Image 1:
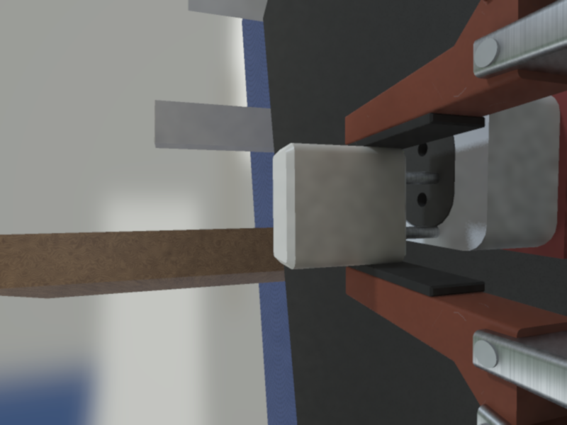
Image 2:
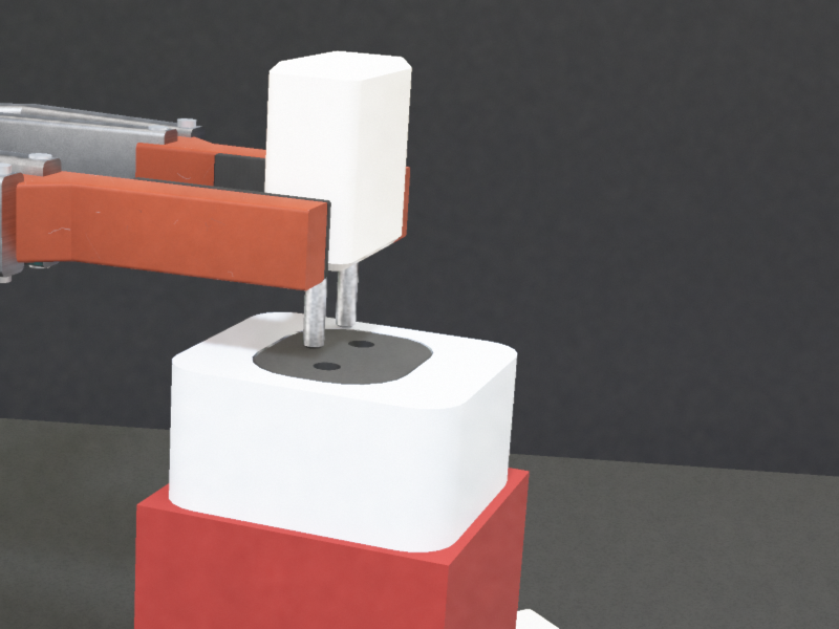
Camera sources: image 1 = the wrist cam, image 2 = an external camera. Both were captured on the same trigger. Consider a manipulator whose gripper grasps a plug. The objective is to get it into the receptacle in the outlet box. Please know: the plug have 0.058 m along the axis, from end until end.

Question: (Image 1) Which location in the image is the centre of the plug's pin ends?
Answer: (436, 205)
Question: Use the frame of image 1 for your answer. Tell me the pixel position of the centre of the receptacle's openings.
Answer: (422, 174)
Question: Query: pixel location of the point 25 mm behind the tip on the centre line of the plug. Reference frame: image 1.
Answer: (374, 205)
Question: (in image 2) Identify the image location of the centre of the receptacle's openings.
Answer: (344, 354)
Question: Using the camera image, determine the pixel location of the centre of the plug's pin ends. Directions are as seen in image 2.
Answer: (329, 335)
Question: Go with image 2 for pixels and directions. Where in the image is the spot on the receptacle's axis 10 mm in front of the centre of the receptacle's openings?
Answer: (347, 307)
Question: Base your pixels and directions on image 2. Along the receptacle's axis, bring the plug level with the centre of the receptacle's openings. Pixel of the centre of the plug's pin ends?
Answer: (329, 336)
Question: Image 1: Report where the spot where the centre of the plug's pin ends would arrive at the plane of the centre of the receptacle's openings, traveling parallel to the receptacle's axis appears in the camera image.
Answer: (436, 205)
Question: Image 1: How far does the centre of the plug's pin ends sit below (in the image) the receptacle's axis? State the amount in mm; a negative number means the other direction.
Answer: +11
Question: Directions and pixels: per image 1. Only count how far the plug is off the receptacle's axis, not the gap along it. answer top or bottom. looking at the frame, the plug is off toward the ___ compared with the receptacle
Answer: bottom
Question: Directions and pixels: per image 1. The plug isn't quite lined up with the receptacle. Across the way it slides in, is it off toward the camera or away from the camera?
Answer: toward
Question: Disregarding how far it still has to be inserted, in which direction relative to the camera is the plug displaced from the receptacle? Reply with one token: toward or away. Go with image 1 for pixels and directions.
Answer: toward
